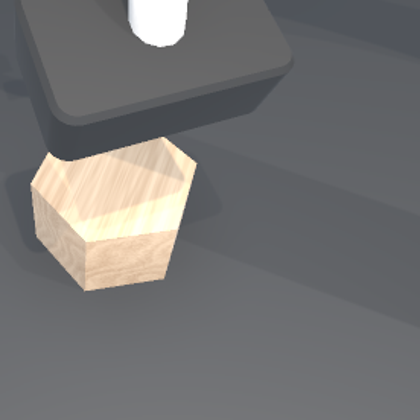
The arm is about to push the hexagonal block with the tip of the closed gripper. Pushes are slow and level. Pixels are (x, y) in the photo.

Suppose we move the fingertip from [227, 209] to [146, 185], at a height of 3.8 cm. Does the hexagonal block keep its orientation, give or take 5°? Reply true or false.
true

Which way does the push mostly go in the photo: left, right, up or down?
left
